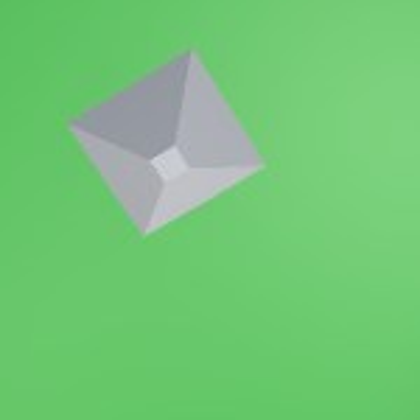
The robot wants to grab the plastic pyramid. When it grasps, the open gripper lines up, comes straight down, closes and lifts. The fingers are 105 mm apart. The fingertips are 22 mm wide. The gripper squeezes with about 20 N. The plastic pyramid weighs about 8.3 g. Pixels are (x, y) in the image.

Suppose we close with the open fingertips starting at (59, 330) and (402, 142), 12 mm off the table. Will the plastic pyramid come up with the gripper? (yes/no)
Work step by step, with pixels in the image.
Way in: clear.
Between the pads: nothing. They close 10 mm short of it.
Answer: no
